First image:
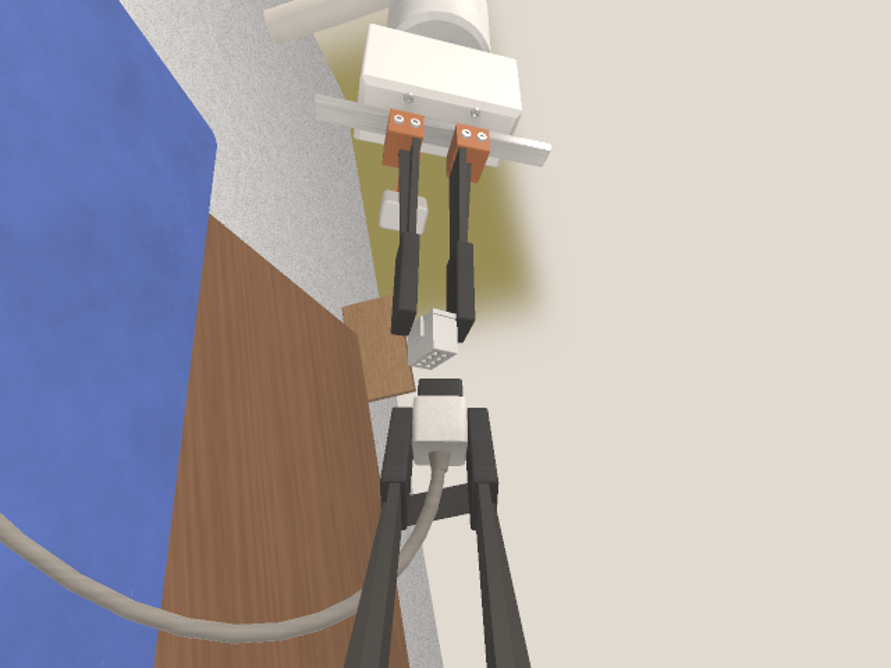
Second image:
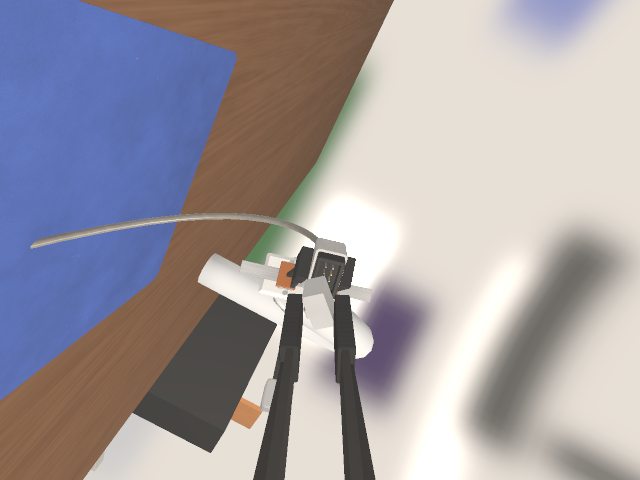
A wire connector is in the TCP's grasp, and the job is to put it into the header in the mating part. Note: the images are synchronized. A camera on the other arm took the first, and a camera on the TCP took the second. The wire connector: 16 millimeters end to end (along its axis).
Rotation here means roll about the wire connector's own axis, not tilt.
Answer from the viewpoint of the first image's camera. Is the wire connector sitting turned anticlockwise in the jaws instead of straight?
no
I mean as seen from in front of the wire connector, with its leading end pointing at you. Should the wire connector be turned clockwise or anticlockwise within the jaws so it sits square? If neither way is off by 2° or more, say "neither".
anticlockwise
